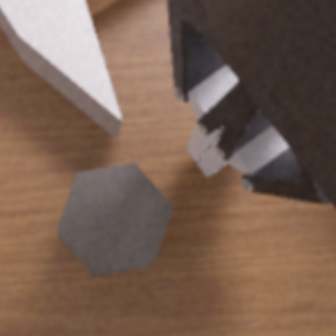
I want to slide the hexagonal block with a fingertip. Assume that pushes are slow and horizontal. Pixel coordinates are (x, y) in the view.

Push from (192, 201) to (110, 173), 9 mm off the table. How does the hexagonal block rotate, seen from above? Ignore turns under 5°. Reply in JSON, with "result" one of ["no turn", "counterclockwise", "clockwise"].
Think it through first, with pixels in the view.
In the view, it goes mostly left.
The center of mass is at (113, 222).
The push's line passes above the center of mass.
Pushing left, above the center of mass, turns it counterclockwise.
Answer: {"result": "counterclockwise"}
